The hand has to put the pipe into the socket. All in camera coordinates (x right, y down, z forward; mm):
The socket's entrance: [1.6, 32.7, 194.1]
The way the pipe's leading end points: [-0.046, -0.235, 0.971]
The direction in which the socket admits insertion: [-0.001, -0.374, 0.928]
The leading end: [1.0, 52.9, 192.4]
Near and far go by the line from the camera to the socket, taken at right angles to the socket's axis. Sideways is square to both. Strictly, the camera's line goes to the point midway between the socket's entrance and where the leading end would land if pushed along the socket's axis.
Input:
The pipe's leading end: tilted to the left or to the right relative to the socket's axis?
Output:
Left
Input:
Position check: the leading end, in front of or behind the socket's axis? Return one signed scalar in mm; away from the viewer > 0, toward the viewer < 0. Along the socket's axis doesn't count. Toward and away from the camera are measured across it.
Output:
18.1
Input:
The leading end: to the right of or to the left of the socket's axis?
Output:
Left
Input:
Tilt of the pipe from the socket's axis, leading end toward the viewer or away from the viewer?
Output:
Away
